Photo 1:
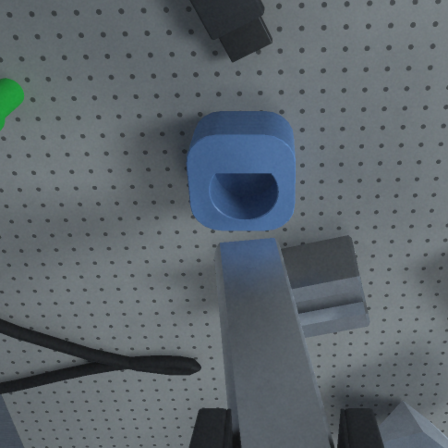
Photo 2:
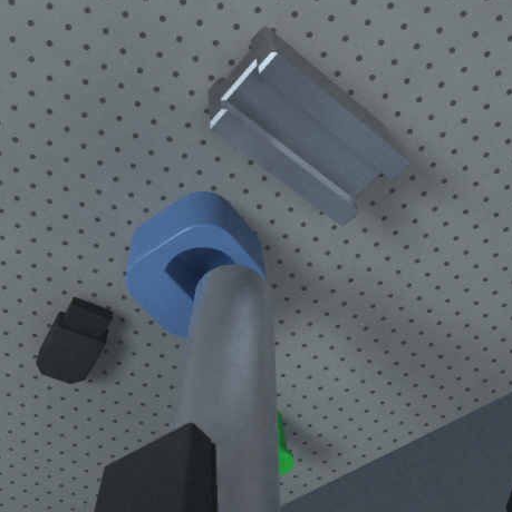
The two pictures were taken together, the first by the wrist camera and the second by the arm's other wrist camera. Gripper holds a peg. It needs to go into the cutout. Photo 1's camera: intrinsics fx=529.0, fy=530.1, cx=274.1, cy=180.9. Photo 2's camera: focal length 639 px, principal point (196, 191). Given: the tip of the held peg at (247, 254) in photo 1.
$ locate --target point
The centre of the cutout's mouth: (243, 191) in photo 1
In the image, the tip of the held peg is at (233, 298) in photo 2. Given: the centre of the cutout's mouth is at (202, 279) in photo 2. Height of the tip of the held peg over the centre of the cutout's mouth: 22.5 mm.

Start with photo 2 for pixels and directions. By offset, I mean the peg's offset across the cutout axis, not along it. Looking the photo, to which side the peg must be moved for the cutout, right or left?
Left
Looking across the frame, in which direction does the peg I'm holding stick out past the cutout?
To the right.
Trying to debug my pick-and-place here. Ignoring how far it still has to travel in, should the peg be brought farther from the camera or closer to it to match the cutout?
Farther
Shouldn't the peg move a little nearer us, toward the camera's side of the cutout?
No
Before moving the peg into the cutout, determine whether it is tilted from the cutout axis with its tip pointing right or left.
right
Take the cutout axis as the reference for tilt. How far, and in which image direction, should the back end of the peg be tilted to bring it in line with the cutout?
5° to the right
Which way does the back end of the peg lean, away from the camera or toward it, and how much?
Toward the camera, 7 degrees.
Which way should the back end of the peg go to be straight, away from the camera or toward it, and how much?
Away from the camera, 7 degrees.
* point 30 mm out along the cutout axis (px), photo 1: (239, 236)
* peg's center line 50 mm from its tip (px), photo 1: (266, 358)
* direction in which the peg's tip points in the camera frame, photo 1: [-0.15, -0.48, 0.86]
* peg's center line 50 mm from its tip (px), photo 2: (225, 408)
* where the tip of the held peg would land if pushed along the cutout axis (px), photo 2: (229, 256)
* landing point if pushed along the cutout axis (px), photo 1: (250, 220)
